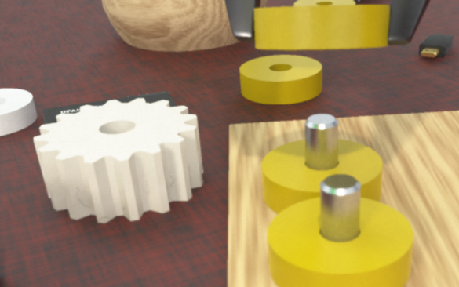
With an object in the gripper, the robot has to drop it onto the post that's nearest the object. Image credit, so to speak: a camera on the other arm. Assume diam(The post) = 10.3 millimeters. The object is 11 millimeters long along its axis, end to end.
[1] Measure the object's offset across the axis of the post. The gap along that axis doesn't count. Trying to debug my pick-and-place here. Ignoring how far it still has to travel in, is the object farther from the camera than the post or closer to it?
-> Farther

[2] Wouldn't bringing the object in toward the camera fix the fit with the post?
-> Yes

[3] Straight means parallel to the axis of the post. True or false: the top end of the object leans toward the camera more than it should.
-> False
